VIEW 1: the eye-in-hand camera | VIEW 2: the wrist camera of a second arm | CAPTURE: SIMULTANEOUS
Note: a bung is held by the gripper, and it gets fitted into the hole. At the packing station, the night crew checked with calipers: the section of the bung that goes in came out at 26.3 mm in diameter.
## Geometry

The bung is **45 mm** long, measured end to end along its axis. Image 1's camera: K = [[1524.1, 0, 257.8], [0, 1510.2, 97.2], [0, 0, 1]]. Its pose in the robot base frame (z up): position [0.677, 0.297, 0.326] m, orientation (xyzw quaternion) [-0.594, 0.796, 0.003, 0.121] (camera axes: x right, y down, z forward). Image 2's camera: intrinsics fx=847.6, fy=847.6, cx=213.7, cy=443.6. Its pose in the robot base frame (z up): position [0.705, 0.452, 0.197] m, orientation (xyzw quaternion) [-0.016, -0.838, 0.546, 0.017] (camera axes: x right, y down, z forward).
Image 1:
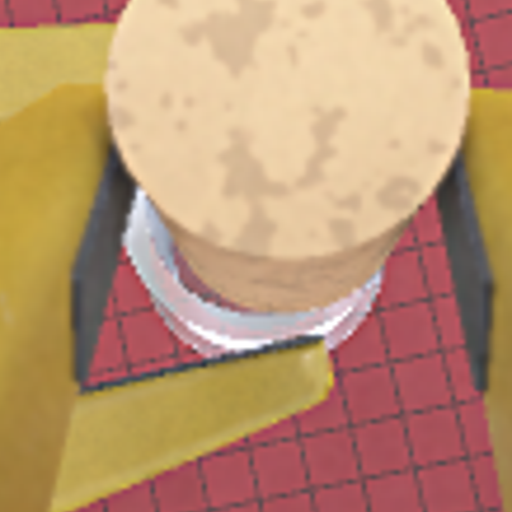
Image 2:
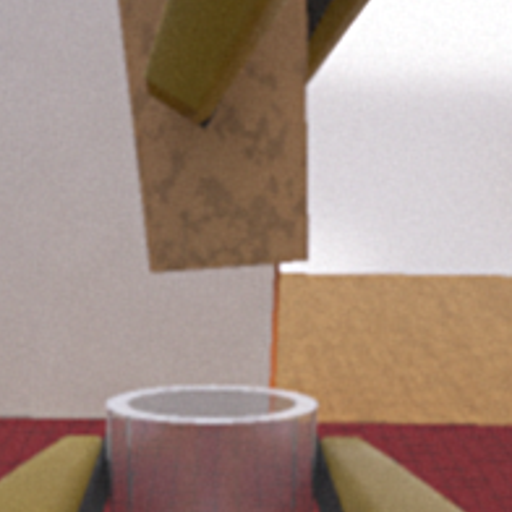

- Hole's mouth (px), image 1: (258, 201)
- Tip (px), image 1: (285, 196)
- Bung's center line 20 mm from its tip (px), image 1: (286, 153)
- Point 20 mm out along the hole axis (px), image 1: (255, 178)
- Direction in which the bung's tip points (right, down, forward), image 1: [0.01, 0.26, 0.96]
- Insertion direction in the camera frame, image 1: [0.01, 0.19, 0.98]
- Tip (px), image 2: (229, 267)
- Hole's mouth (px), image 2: (211, 402)
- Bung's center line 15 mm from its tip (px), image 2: (222, 166)
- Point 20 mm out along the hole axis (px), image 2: (212, 273)
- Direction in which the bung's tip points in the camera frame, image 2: [0.07, 0.98, 0.21]
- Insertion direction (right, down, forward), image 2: [0.00, 0.98, 0.22]
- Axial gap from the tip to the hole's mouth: 21 mm
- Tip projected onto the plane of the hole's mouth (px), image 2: (228, 399)
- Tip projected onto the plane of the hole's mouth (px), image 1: (284, 218)

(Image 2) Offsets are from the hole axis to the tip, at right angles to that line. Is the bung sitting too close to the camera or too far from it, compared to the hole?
Too far

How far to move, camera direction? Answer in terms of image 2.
3 mm toward the camera.

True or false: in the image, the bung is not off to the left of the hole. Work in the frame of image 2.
True

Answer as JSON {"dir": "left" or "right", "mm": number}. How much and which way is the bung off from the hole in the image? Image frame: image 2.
{"dir": "right", "mm": 3}

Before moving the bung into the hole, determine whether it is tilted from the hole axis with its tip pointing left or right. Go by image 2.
Right

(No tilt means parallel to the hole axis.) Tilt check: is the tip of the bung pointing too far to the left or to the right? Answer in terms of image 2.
right

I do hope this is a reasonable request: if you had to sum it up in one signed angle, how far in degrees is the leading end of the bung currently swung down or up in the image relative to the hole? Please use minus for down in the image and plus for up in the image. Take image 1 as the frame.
-4°

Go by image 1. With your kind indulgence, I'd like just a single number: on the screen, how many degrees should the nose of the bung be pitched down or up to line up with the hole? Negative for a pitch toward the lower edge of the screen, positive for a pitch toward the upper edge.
+4°
